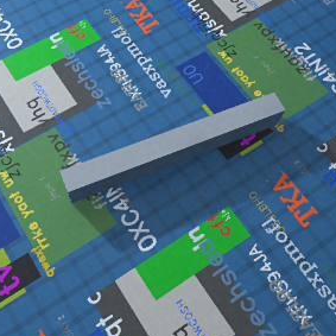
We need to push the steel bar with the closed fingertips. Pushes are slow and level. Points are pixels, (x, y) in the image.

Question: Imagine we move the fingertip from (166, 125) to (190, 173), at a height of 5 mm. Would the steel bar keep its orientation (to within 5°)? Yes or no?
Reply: No
